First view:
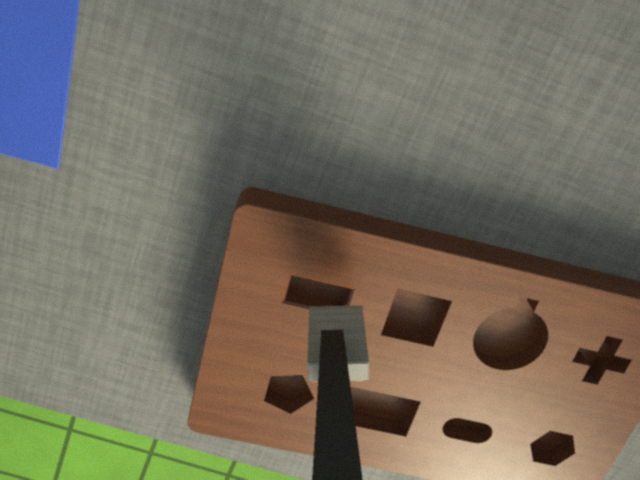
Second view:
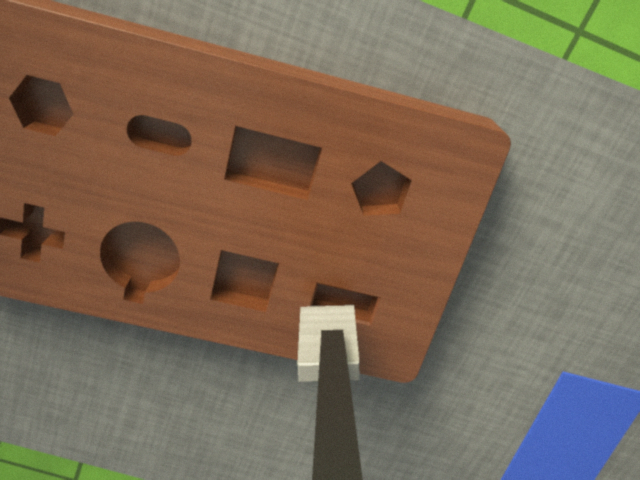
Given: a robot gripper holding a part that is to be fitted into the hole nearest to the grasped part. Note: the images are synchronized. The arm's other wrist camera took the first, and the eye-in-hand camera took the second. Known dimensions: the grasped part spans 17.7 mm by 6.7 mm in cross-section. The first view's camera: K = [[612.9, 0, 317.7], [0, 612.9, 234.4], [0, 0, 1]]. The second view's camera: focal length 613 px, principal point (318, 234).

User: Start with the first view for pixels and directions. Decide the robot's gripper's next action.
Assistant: Twist the part 17° clockwise, as seen from its tail end. Shift the part 6 mm to the left and 2 mm nearer to the camera. Then slide it straight in.
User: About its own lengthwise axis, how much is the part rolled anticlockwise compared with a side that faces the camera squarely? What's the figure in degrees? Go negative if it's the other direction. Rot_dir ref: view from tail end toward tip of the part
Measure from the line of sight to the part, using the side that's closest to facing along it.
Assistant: -1
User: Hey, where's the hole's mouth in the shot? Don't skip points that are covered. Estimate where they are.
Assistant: (317, 296)
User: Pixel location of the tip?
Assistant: (335, 313)
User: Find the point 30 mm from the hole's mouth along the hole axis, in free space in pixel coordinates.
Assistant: (317, 346)
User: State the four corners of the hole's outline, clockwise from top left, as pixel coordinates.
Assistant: (291, 276), (352, 290), (343, 315), (284, 301)
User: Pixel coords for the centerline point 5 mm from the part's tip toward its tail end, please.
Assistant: (336, 321)
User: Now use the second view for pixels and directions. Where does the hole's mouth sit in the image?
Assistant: (344, 304)
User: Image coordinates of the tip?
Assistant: (327, 313)
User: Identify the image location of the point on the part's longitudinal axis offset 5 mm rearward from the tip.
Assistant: (327, 322)
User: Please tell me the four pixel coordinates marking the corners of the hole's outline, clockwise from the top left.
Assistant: (318, 284), (378, 298), (369, 323), (310, 310)
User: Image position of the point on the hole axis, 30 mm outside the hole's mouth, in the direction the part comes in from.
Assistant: (347, 356)
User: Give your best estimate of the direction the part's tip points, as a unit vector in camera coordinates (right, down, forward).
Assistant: [0.00, -0.42, 0.91]
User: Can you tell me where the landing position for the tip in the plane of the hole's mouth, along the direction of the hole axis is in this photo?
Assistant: (327, 300)
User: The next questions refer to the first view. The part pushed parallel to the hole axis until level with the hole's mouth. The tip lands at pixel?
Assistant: (335, 300)
